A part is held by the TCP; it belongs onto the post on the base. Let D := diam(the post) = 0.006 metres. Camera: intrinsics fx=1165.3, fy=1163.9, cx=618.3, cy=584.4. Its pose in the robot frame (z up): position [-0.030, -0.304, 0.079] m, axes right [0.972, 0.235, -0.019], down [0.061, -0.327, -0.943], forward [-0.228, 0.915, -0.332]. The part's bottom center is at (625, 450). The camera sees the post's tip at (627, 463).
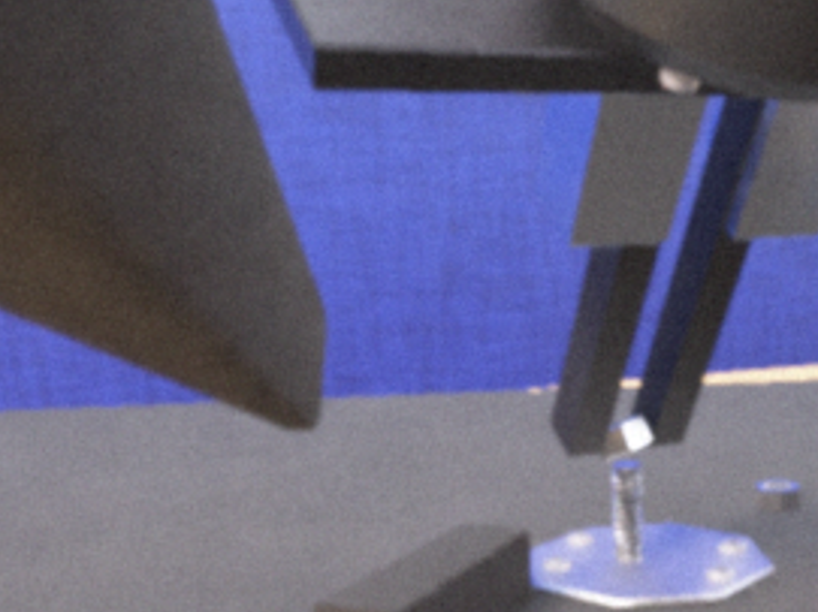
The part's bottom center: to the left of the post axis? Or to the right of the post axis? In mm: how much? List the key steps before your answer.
Bottom at (625, 450), post at (627, 463)
Gap along the axis ≈ 3.1 mm
Pushed straight on, it lands at (625, 465)
Its miss has a component of 1.5 px to the left
Scale that way ≈ 5.09 px/mm
Offset = 1.5 / 5.09 = 0.3 mm
So: Left, 0.3 mm

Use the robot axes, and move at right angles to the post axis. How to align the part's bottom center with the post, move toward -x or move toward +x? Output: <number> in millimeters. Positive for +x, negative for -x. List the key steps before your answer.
Move to the right ≈ 0.3 mm, along [0.97, 0.23, 0.00]
Move away from the viewer ≈ 1.5 mm, along [-0.23, 0.97, 0.00]
x: 0.3 × 0.97 + 1.5 × -0.23 = -0.1 mm
So: -0.1

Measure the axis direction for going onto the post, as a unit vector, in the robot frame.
[0.00, 0.00, -1.00]

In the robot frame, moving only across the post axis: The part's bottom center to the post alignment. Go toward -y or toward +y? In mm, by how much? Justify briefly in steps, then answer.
Move to the right ≈ 0.3 mm, along [0.97, 0.23, 0.00]
Move away from the viewer ≈ 1.5 mm, along [-0.23, 0.97, 0.00]
y: 0.3 × 0.23 + 1.5 × 0.97 = 1.5 mm
So: +y, 1.5 mm

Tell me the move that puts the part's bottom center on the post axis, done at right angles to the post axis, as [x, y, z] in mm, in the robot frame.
[-0.1, 1.5, 0.0]

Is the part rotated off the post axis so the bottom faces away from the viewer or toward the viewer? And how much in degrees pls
Toward, 6°

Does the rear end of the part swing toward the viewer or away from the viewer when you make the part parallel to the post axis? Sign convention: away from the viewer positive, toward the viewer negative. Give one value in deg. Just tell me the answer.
-6

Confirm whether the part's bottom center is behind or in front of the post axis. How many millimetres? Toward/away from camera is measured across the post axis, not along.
Unclear from this view: probably between 7.0 mm in front and 4.0 mm behind. I'd look again from closer, or from another side.

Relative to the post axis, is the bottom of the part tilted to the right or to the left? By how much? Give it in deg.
Right, 21°

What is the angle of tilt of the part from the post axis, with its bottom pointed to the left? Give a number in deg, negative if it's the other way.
-21

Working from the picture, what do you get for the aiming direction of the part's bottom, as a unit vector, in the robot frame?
[0.36, -0.01, -0.93]
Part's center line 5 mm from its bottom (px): (615, 426)
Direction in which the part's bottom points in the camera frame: [0.37, 0.90, 0.22]
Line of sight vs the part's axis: 83°
